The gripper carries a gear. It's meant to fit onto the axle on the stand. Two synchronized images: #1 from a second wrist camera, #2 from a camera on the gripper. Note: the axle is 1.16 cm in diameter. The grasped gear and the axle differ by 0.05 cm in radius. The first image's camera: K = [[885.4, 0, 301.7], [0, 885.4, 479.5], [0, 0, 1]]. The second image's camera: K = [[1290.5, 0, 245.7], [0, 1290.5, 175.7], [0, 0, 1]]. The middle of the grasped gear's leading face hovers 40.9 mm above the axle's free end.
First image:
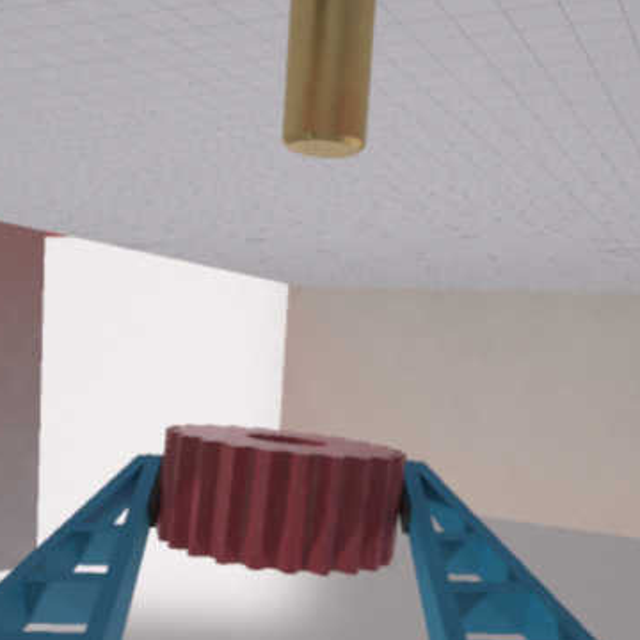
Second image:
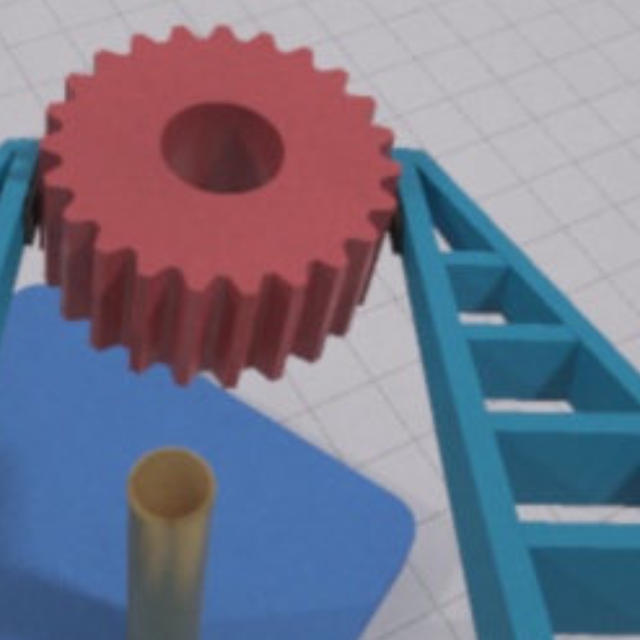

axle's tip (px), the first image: (323, 149)
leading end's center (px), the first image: (286, 439)
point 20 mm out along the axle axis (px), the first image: (313, 297)
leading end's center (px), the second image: (207, 246)
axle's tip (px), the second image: (171, 483)
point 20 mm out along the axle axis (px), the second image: (176, 401)
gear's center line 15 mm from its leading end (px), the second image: (221, 155)
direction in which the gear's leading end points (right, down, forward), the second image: [-0.12, 0.66, 0.74]
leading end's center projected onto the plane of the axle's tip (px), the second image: (192, 436)
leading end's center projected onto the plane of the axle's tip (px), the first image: (304, 159)

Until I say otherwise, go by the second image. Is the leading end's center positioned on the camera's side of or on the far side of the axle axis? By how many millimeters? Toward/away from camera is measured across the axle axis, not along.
far side, 7.0 mm

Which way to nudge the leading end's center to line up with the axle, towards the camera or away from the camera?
towards

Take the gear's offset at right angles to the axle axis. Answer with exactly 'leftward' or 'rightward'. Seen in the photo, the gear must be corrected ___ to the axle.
leftward

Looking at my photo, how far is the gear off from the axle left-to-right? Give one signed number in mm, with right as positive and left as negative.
+2.3 mm

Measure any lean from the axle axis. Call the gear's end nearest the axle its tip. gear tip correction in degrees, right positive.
3

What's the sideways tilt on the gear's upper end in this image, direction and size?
Right, 3°
